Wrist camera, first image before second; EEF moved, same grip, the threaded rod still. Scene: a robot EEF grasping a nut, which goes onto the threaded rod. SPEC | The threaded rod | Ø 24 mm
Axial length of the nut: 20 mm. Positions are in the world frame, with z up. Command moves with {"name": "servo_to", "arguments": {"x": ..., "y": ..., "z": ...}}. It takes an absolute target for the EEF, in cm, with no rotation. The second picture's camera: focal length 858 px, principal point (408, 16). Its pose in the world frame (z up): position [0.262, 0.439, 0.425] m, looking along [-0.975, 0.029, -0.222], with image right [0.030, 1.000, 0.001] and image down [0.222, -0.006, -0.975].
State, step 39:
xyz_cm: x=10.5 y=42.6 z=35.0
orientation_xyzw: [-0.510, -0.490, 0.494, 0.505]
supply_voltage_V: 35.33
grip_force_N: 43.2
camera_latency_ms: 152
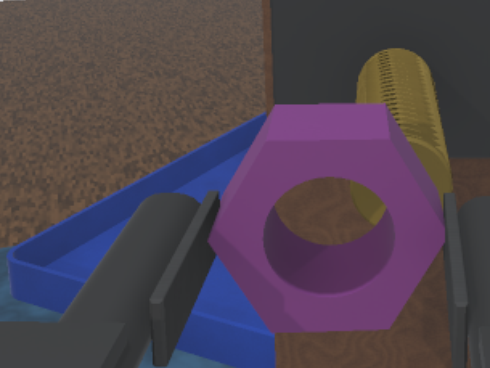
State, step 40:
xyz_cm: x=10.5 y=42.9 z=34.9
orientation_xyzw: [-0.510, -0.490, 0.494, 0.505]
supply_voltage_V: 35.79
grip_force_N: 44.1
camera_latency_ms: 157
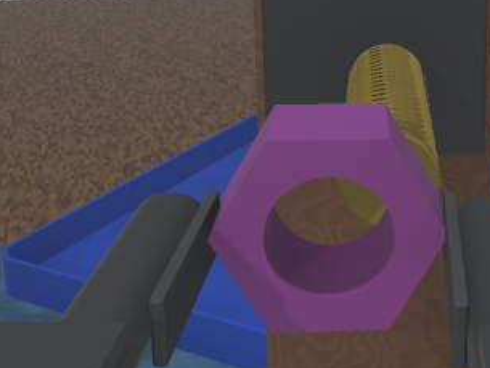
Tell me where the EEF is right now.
x=10.5 y=42.9 z=34.9
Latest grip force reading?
44.1 N
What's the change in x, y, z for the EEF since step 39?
x=0.0 y=0.3 z=-0.1
